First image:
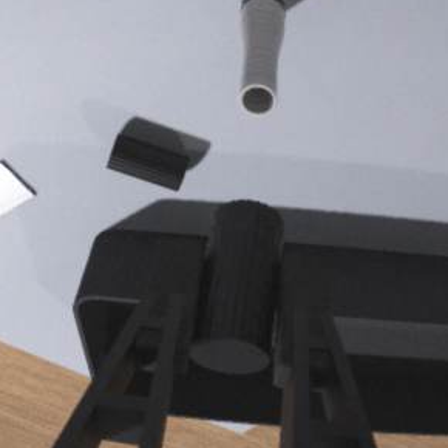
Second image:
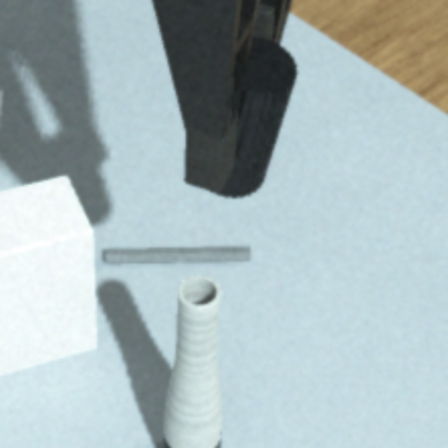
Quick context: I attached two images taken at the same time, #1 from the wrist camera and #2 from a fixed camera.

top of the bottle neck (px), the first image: (257, 100)
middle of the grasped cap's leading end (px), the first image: (248, 222)
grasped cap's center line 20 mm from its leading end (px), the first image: (236, 303)
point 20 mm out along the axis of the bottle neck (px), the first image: (254, 145)
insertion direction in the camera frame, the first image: [0.14, -0.74, 0.66]
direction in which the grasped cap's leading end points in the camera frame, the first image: [0.18, -0.83, 0.53]
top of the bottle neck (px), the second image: (199, 291)
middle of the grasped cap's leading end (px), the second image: (229, 170)
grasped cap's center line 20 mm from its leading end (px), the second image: (247, 105)
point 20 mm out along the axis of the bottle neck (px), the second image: (202, 231)
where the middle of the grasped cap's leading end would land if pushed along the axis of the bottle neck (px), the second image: (220, 297)
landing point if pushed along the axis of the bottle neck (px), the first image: (256, 117)
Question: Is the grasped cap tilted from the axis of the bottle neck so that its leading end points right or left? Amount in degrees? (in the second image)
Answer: left, 8 degrees
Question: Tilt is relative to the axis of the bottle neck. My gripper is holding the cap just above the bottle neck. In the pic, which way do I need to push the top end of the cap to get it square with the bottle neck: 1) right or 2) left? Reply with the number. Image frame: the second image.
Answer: 2
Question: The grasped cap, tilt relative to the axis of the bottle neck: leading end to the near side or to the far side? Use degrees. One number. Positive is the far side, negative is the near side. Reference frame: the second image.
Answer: 5
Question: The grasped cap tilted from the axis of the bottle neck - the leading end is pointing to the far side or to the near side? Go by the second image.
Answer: far side
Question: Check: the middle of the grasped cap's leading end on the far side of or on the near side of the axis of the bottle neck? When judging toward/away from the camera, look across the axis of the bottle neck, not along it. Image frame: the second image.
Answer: near side
